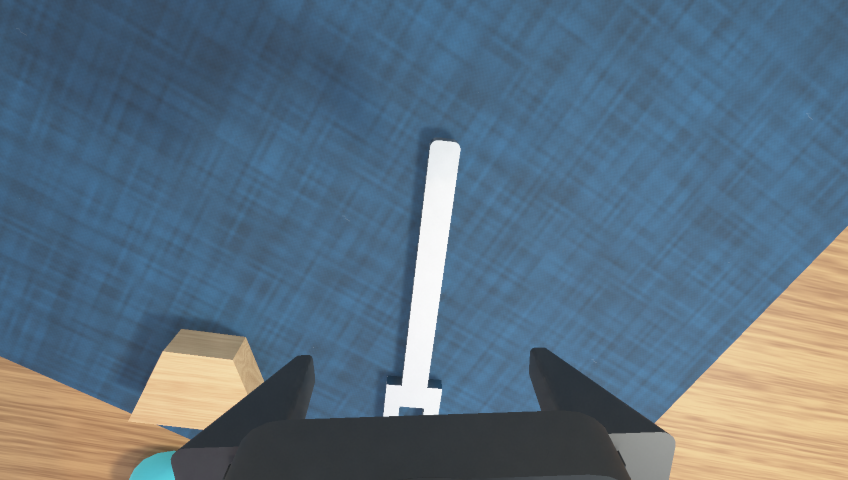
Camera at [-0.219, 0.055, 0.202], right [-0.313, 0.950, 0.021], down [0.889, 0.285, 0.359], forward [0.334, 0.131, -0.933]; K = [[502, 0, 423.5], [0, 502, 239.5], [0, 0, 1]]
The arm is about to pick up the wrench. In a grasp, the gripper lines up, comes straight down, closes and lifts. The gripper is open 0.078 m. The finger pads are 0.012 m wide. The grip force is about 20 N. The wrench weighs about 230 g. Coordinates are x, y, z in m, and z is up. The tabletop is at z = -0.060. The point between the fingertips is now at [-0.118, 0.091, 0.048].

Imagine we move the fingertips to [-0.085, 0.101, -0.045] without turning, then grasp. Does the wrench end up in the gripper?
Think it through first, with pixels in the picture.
Open fingertips: [349, 321] and [488, 316]
Their height above the table: 0.015 m
Way in: clear.
Between the pads: nothing. They close 0.006 m short of it.
Answer: No
